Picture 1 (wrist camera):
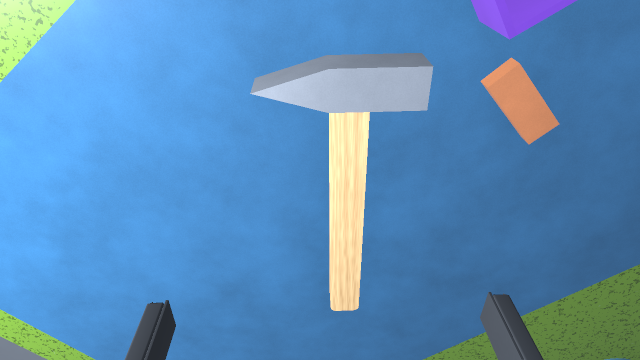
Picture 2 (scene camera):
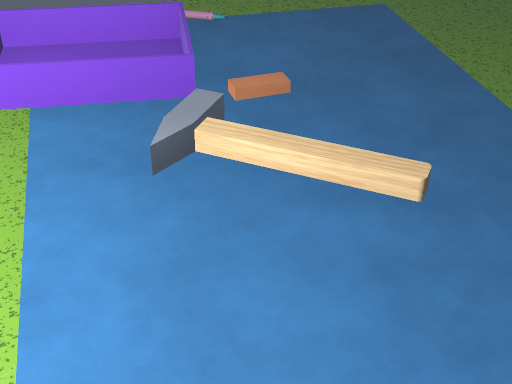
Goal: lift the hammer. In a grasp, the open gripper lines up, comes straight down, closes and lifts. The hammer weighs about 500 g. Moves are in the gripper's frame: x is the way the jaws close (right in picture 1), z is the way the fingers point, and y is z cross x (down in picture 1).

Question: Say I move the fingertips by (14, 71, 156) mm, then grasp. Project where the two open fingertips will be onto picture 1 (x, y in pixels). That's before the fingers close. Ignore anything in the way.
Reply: (273, 196) and (399, 193)

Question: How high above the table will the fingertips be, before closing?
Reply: 17 mm

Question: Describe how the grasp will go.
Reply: It swings in the fingers, since they grip too far from its center of mass.
